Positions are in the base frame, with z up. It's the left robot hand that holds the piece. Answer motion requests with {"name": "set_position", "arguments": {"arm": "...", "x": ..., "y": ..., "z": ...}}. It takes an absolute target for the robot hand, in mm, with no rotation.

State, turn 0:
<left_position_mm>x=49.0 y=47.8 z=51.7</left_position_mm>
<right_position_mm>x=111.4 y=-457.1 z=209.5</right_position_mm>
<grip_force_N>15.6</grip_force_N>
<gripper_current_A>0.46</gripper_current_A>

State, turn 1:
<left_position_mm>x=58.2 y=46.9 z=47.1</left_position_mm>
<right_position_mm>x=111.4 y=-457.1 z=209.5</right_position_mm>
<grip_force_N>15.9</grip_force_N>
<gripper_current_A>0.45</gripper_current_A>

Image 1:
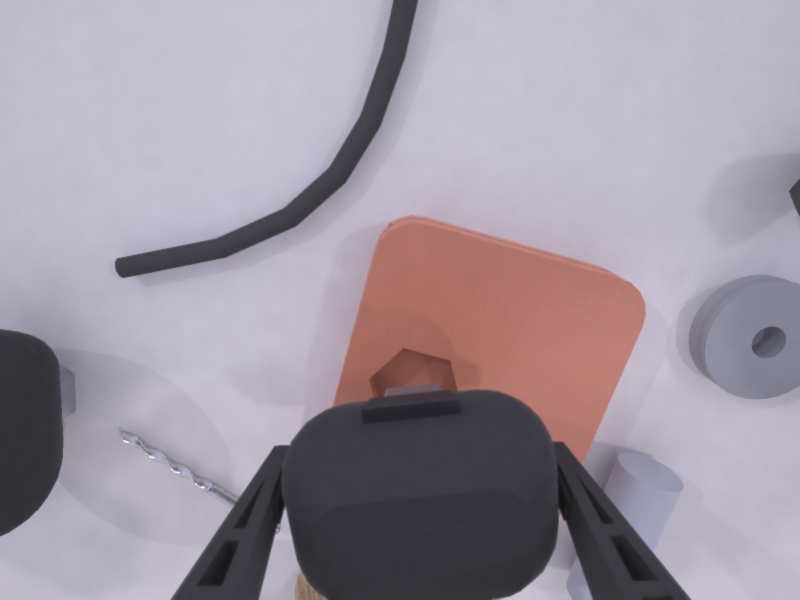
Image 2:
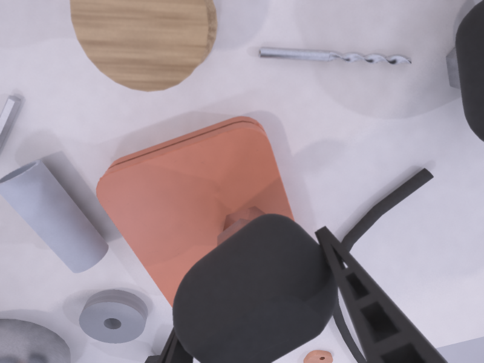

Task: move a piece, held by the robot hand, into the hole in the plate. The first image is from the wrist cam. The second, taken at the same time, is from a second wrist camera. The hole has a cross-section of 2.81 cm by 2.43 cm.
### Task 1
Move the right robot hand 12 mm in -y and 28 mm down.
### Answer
{"name": "set_position", "arguments": {"arm": "right", "x": 111.4, "y": -469.1, "z": 181.5}}

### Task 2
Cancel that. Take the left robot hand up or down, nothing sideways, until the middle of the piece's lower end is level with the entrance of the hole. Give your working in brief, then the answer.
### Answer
Now at x=58.2 y=46.9 z=47.1
Move by x=0.0 y=0.0 z=-11.3
x: 58.2 + 0.0 = 58.2
y: 46.9 + 0.0 = 46.9
z: 47.1 - 11.3 = 35.8
Final answer: {"name": "set_position", "arguments": {"arm": "left", "x": 58.2, "y": 46.9, "z": 35.8}}
